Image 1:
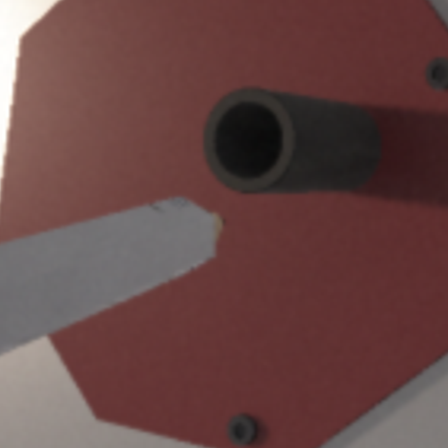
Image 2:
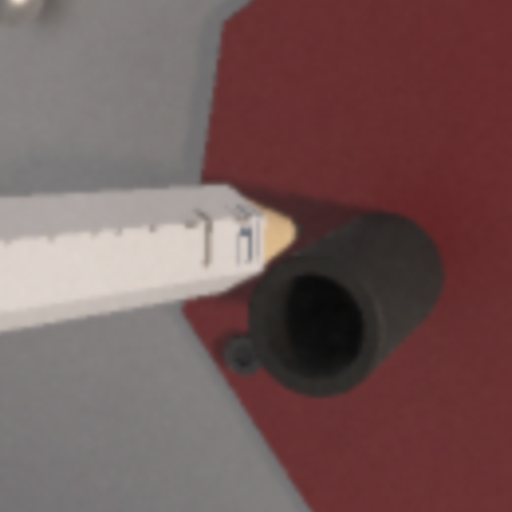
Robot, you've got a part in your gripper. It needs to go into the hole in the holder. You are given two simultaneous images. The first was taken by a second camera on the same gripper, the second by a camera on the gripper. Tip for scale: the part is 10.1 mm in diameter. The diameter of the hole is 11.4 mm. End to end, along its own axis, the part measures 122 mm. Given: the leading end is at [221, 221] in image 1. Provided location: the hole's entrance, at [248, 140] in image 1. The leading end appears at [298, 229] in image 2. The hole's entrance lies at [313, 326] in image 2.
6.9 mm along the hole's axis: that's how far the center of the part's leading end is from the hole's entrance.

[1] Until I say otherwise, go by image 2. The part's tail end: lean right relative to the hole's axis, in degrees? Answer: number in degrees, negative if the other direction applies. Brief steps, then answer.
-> Leading end at [298, 229]
30 mm back along its center line: [137, 248]
If it were straight, that would be at [194, 284]
The difference has a component of 60.7 px left
At about 10.85 px/mm, that's 60.7 / 10.85 = 5.6 mm
Its tail end leans asin(5.6 / 30) = 11° that way, so its leading end points right
Answer: -11

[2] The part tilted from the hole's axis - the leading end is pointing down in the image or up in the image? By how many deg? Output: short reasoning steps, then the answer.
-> Leading end at [298, 229]
30 mm back along its center line: [137, 248]
If it were straight, that would be at [194, 284]
The difference has a component of 30.7 px up in the image
At about 11.72 px/mm, that's 30.7 / 11.72 = 2.6 mm
Its tail end leans asin(2.6 / 30) = 5° that way, so its leading end points down in the image
Answer: 5 deg down

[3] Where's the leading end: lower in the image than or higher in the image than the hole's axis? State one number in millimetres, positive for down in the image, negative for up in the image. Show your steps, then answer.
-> Leading end at [298, 229], hole at [313, 326]
Gap along the axis ≈ 6.9 mm
Pushed straight in, it lands at [317, 219]
Its miss has a component of 107.4 px up in the image
Scale that way ≈ 9.26 px/mm
Offset = 107.4 / 9.26 = 11.6 mm
Answer: -11.6
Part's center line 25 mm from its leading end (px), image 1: [151, 246]
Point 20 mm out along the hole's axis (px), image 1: [173, 134]
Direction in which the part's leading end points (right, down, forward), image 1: [0.14, -0.07, 0.99]
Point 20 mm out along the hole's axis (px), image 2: [254, 372]
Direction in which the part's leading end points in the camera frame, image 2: [0.49, 0.10, 0.86]
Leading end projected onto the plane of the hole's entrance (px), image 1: [245, 220]
